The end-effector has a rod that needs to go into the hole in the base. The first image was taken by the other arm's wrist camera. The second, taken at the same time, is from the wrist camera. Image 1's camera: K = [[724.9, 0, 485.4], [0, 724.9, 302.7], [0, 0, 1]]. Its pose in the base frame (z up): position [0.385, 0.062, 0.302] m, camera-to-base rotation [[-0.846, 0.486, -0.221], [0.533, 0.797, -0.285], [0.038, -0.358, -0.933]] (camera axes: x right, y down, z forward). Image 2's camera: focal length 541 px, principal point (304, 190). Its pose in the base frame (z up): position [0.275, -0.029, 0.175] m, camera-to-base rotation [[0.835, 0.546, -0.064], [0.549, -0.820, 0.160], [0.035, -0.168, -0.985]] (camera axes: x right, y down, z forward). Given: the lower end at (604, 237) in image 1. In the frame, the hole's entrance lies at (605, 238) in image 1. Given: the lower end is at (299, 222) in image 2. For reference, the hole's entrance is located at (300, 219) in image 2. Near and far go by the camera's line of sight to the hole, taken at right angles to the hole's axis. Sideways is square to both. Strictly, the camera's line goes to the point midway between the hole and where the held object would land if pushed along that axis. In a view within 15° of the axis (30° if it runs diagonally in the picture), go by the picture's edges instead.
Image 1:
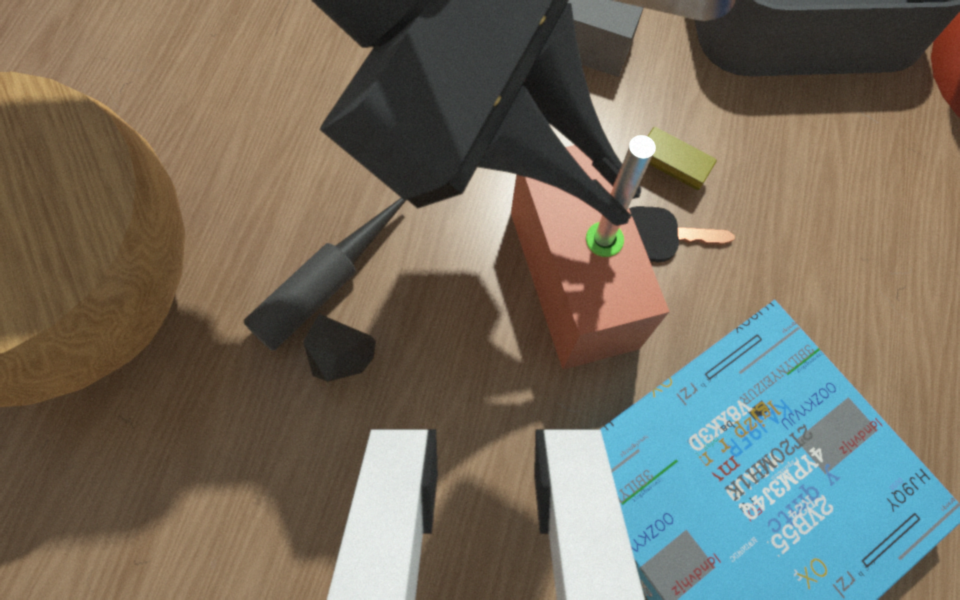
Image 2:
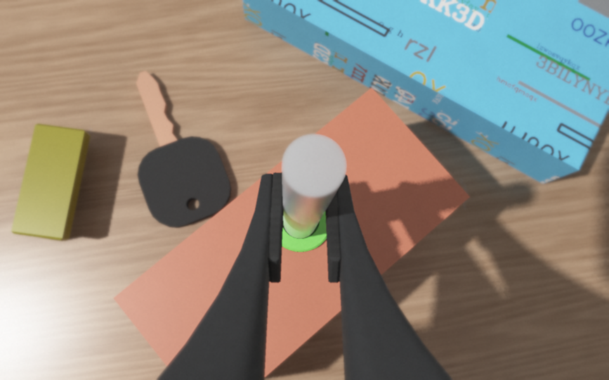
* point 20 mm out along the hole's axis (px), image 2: (303, 208)
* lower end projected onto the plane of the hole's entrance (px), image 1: (604, 237)

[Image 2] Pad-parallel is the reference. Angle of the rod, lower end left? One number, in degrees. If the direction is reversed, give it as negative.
2
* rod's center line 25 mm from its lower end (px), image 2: (303, 207)
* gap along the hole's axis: 0.2 mm

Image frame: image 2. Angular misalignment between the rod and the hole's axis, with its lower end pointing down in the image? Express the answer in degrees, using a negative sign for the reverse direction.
0
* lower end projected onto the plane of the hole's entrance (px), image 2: (299, 222)

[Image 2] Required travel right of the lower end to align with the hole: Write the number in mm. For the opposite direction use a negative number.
0.2

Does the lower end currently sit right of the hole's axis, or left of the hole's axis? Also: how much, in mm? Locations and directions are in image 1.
0.6 mm left
